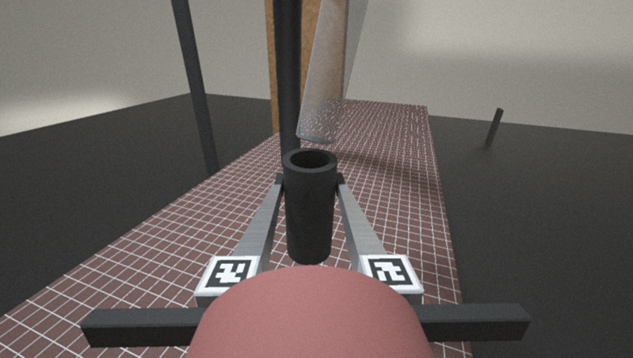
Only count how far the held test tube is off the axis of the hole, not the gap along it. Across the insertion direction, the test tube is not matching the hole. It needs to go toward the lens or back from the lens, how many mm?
Toward the lens, 5.1 mm.
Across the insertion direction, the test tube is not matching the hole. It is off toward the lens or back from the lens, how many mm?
Back from the lens, 5.1 mm.
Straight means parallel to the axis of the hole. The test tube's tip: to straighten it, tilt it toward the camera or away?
Away, by 12°.
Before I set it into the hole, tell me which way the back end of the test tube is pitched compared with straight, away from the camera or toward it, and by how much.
Away from the camera by 12°
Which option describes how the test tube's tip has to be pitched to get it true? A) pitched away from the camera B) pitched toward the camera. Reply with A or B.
A
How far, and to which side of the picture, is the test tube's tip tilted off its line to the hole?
11° to the left
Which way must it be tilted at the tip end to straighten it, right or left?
right
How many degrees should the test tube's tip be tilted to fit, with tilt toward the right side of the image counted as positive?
11°
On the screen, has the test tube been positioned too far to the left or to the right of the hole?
It has been positioned too far to the right.
